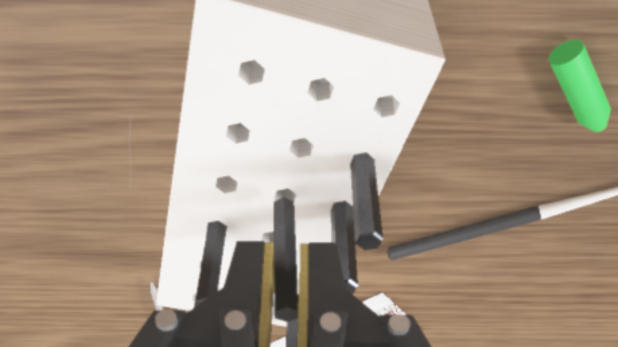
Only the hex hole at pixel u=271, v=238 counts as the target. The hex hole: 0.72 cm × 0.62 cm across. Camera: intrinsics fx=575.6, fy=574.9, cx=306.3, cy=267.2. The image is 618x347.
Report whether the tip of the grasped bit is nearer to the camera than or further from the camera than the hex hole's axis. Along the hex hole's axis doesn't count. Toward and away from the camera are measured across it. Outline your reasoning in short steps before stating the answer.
Tip at x=283, y=205, hex hole at x=271, y=238
Gap along the axis ≈ 6.3 mm
Pushed straight in, it lands at x=284, y=190
Its miss has a component of 48.9 px nearer to the camera
Scale that way ≈ 2.37 px/mm
Offset = 48.9 / 2.37 = 20.6 mm
Answer: Nearer
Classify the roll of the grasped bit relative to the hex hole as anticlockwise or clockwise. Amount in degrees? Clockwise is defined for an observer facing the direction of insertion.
14° anticlockwise
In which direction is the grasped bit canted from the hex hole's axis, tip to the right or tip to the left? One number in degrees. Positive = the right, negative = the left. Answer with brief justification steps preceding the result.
Tip at x=283, y=205
30 mm back along its center line: x=285, y=285
If it were straight, that would be at x=279, y=286
The difference has a component of 6.2 px to the right
At about 3.99 px/mm, that's 6.2 / 3.99 = 1.6 mm
Its tail end leans asin(1.6 / 30) = 3° that way, so its tip points to the left
Answer: -3
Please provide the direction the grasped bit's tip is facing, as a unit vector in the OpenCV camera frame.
[-0.05, -0.74, 0.67]
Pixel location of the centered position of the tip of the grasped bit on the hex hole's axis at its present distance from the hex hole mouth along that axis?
x=270, y=253
